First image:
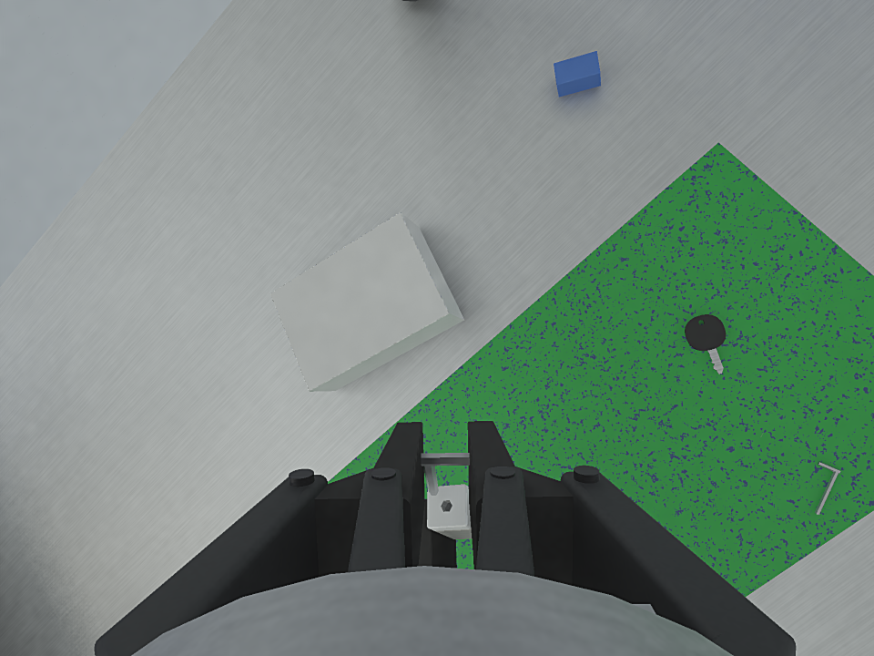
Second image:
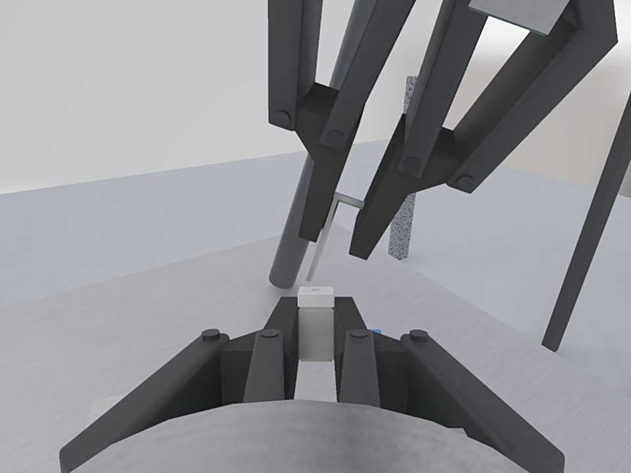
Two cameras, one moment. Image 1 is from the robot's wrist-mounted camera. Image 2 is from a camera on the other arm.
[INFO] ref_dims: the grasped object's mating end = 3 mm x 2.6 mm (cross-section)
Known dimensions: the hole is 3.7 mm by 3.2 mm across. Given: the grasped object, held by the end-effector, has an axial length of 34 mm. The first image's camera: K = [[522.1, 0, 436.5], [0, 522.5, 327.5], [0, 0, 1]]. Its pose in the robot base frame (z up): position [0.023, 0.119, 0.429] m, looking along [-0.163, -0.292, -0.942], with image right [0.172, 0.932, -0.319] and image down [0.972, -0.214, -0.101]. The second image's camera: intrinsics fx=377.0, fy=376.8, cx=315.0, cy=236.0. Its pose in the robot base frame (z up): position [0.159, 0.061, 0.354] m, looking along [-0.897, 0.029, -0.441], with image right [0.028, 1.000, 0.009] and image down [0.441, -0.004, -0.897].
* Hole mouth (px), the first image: [446, 506]

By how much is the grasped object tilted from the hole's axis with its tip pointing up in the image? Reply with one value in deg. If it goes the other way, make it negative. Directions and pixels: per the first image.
-10

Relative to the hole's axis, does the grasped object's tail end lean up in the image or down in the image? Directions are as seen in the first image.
Up
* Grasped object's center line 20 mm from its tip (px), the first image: [430, 472]
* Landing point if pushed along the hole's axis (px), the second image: [307, 287]
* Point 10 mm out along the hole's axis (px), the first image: [434, 498]
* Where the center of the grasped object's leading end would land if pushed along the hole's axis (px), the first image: [436, 492]
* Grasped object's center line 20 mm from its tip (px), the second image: [325, 228]
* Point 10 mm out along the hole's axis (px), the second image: [316, 261]
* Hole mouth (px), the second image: [316, 289]

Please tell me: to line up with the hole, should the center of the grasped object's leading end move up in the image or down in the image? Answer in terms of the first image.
Down

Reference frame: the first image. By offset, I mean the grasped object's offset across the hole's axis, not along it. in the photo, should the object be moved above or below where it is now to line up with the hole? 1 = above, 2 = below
2
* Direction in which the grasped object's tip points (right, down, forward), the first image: [0.04, 0.51, 0.86]
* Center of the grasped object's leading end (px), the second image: [307, 281]

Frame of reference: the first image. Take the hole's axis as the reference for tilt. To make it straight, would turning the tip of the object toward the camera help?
Yes

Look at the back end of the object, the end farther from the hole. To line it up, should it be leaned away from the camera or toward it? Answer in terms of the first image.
Away

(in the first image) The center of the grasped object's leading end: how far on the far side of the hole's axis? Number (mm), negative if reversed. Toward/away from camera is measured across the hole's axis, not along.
4.7
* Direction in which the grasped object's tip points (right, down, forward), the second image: [-0.32, 0.95, 0.06]
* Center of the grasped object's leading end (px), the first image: [433, 491]

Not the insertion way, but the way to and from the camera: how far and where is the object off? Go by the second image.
4.1 mm too far from the camera

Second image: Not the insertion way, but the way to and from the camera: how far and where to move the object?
4.1 mm closer to the camera

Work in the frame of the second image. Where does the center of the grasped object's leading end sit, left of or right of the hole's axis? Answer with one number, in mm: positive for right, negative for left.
-3.0

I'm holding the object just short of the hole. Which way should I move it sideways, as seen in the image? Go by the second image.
Right.
